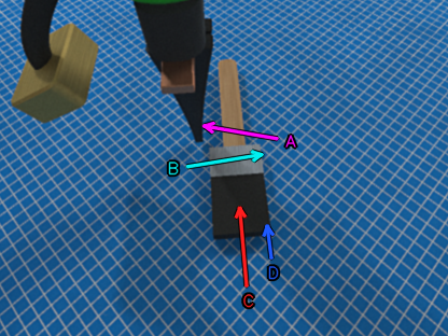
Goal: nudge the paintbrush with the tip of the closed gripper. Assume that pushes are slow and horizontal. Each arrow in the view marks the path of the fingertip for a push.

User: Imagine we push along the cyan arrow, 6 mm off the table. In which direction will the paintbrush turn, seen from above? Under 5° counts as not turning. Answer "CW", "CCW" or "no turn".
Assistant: CCW
